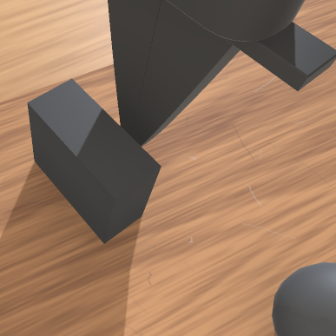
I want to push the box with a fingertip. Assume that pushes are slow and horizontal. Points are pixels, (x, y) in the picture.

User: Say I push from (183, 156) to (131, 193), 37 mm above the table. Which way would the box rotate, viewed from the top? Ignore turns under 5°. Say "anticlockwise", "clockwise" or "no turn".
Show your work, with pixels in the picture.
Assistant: In the picture, it goes mostly left.
The center of mass is at (88, 163). Projected to the push's height, it's at (89, 148).
The push's line passes below the center of mass.
Pushing left, below the center of mass, turns it clockwise.
Answer: clockwise
